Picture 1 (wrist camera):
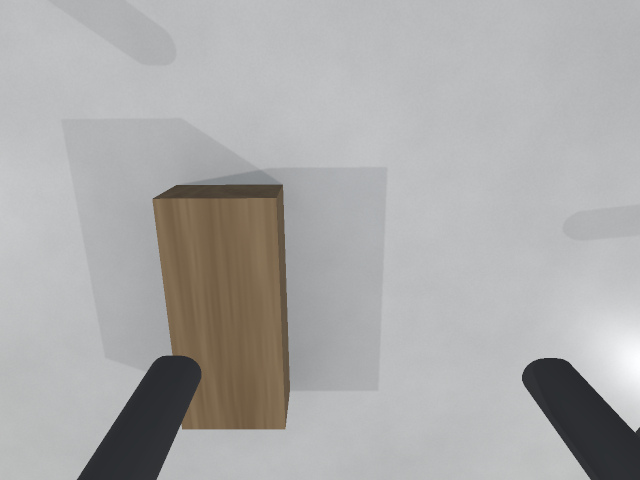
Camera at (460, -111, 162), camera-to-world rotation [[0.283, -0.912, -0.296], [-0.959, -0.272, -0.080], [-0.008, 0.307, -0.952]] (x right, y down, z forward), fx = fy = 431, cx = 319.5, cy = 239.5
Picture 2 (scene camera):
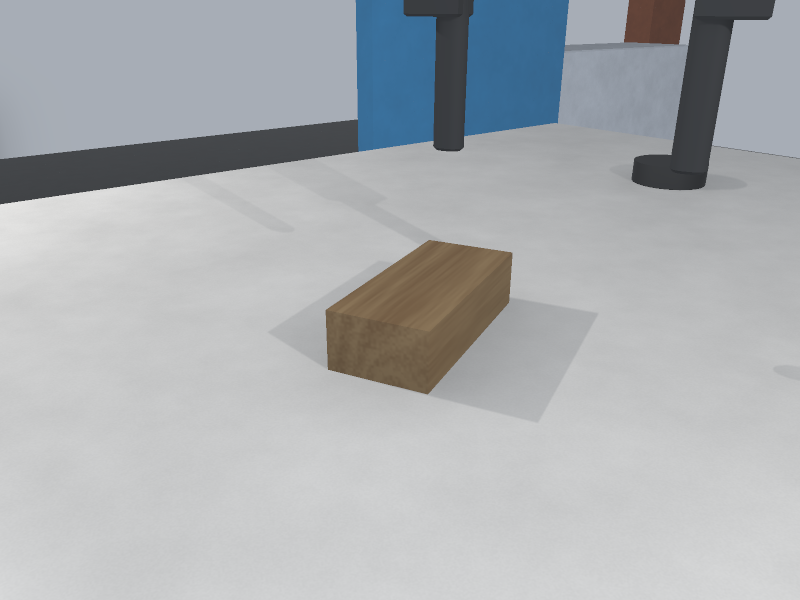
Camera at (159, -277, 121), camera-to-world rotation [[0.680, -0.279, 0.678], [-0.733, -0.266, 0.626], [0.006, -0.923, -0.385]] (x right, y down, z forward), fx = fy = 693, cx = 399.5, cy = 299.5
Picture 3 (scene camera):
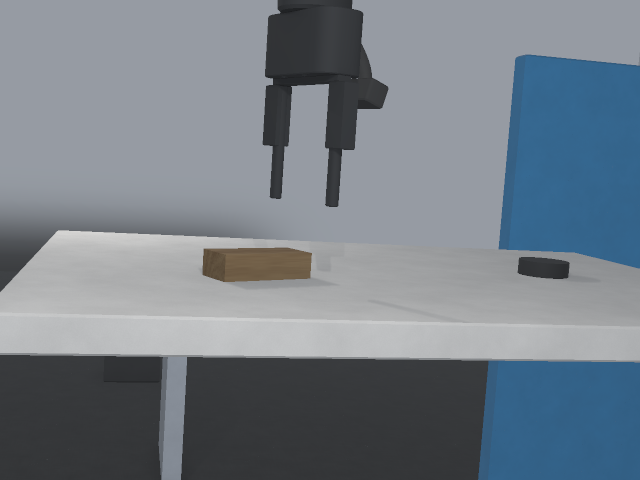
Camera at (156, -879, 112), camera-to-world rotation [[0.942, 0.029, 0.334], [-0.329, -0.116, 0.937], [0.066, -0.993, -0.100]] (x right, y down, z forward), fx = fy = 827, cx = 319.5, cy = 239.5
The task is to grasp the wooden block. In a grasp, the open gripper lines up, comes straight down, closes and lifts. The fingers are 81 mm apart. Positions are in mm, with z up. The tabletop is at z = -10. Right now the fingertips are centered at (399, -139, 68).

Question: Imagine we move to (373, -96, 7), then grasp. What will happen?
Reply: It's held firmly, and lifts cleanly.

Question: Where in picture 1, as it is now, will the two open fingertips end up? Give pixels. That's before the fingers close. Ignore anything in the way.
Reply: (124, 308) and (326, 309)

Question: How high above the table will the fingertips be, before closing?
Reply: 17 mm

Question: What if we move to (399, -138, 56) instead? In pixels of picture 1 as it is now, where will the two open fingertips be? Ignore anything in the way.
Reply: (211, 343) and (497, 345)
